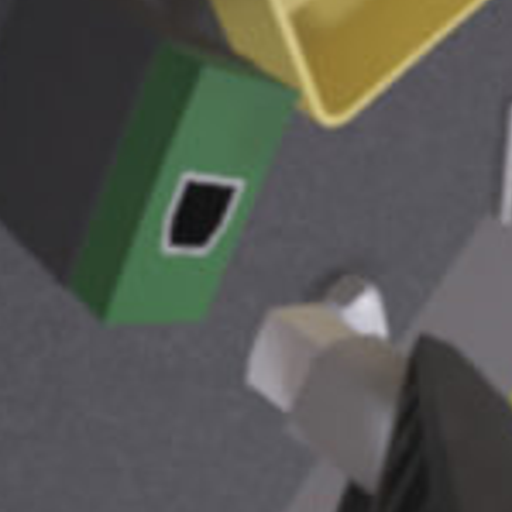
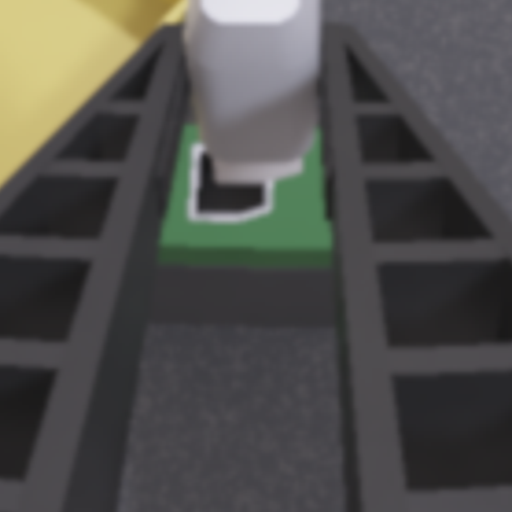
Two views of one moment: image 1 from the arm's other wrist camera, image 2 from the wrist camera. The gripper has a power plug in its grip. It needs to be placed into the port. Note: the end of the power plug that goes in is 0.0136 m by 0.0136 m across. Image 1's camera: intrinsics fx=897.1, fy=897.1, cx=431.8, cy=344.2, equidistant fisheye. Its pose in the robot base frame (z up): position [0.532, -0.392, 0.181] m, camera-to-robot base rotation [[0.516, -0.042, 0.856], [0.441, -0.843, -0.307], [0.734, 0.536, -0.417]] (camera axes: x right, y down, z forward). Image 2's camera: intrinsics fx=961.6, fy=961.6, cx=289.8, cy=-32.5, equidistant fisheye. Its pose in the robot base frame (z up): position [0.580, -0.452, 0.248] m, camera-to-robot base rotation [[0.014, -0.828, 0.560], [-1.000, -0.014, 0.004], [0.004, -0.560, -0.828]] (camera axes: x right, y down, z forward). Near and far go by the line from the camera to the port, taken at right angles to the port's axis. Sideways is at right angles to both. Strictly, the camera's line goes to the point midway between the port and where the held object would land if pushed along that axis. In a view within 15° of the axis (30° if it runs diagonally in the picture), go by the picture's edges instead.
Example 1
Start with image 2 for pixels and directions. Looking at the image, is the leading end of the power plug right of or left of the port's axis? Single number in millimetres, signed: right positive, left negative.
+5.7
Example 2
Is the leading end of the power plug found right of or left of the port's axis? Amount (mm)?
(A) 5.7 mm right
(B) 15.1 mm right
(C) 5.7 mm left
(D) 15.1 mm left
A
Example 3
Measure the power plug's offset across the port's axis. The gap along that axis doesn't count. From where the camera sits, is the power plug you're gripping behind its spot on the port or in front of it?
In front
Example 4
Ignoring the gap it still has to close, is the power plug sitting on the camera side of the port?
Yes
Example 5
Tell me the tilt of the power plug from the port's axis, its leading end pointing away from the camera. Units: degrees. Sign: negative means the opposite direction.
-6
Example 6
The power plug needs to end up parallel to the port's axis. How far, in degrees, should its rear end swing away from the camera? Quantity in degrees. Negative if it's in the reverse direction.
-6
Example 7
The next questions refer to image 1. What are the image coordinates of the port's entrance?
(199, 215)
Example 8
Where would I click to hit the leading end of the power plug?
(278, 341)
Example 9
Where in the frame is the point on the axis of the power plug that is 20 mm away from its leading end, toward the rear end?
(371, 409)
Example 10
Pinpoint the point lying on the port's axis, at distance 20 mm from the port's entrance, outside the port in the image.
(267, 268)
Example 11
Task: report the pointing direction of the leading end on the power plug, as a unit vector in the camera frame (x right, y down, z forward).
[-0.79, -0.52, 0.32]
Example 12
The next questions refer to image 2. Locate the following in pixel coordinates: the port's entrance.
(231, 183)
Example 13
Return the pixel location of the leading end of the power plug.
(259, 146)
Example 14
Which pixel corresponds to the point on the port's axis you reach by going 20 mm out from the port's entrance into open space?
(226, 142)
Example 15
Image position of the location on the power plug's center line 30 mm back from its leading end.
(254, 39)
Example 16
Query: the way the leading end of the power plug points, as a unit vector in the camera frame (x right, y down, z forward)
[0.00, 0.65, 0.76]
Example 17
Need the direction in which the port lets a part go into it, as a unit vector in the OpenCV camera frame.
[0.00, 0.56, 0.83]
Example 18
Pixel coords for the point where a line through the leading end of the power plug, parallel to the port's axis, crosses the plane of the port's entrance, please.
(263, 213)
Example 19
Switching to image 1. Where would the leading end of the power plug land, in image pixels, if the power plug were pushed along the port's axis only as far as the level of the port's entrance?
(162, 245)
